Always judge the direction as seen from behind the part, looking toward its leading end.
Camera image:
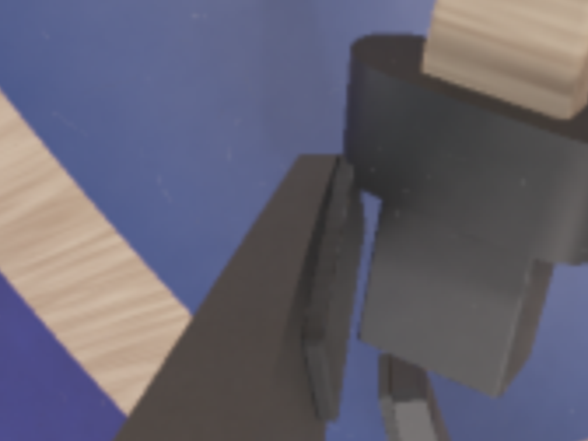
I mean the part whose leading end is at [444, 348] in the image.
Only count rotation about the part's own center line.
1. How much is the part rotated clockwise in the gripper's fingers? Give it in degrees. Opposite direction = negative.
23
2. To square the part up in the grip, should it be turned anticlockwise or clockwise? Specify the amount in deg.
Anticlockwise, 23 degrees
